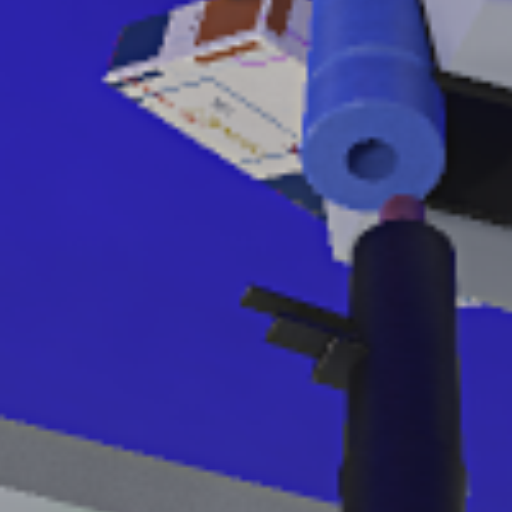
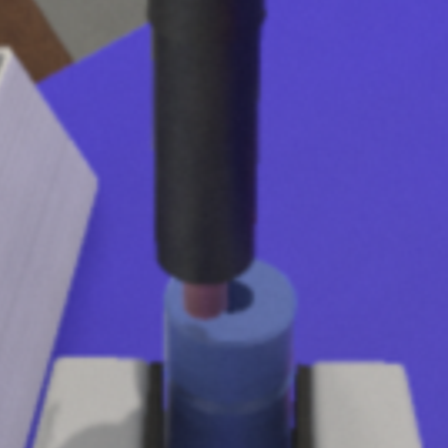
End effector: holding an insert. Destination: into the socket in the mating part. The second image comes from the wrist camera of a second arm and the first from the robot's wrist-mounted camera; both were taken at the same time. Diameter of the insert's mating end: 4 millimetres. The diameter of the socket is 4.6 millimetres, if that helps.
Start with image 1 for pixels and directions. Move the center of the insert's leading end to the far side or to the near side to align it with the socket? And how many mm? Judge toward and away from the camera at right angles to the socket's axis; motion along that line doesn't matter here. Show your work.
Image 1: tip at [403, 211], socket at [372, 160]
Image 2: tip at [205, 305], socket at [230, 296]
Let g be the gap along the axis, d the offset away from image 1's camera, and s the offset to the right in image 1
s ≈ 2.7 mm
In image 1 it looks 4.3 mm out along the axis: 0.62 g + 0.78 d - 0.01 s = 4.3
In image 2 it looks -0.8 mm out along the axis: 0.75 g - 0.26 d - 0.61 s = -0.8
Solving: g = 2.4 mm, d = 3.6 mm
Answer: 3.6 mm to the near side

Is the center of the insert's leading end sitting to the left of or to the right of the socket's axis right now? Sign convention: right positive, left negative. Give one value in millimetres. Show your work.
Tip at [403, 211], socket at [372, 160]
Gap along the axis ≈ 2.4 mm
Pushed straight in, it lands at [403, 193]
Its miss has a component of 31.6 px right
Scale that way ≈ 11.5 px/mm
Offset = 31.6 / 11.5 = 2.7 mm
Answer: 2.7

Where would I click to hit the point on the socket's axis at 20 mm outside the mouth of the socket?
[367, 320]

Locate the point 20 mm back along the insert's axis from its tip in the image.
[403, 377]

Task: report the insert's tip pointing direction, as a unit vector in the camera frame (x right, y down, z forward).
[0.02, -0.56, 0.83]

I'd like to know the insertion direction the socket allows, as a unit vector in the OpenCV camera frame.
[0.03, -0.56, 0.83]

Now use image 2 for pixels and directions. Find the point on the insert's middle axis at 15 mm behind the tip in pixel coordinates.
[205, 170]

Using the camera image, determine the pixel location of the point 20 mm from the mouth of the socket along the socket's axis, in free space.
[233, 118]

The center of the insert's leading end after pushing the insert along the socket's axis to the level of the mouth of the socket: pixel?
[204, 325]
